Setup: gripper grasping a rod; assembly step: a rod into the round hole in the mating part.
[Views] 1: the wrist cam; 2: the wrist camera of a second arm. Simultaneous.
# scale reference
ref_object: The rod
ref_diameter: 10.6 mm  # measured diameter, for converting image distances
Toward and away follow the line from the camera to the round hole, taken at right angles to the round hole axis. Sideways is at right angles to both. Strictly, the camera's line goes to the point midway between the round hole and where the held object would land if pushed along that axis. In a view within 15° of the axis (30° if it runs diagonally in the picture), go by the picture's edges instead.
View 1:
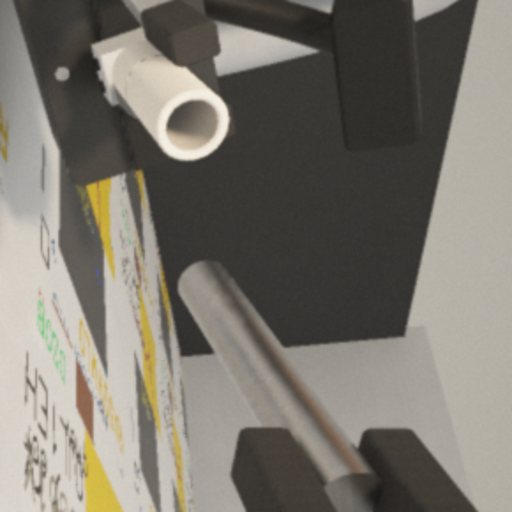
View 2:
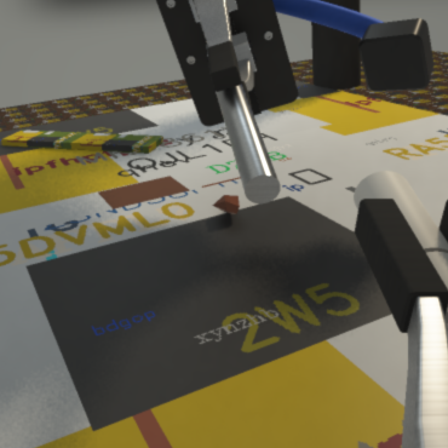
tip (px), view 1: (202, 282)
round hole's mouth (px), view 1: (192, 126)
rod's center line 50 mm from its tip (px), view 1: (309, 441)
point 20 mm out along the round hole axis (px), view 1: (223, 159)
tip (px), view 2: (262, 189)
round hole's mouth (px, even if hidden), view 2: (381, 193)
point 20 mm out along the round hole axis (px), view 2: (358, 153)
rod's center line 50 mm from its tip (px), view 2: (234, 106)
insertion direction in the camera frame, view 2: [0.00, 0.46, -0.89]
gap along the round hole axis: 11.5 mm
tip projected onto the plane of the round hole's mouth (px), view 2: (268, 214)
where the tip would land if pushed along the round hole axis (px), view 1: (187, 258)
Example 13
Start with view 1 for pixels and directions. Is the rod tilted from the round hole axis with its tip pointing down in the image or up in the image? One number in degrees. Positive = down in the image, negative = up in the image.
-2
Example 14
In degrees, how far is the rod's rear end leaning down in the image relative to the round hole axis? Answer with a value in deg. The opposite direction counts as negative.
2
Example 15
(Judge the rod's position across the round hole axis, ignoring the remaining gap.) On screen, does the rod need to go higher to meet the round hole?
Yes
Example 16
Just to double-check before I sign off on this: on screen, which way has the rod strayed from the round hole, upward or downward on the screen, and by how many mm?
Downward, 30.2 mm
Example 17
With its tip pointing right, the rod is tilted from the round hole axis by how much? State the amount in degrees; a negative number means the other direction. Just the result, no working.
-3
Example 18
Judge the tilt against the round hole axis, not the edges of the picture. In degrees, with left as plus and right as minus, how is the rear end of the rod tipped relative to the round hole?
-3°
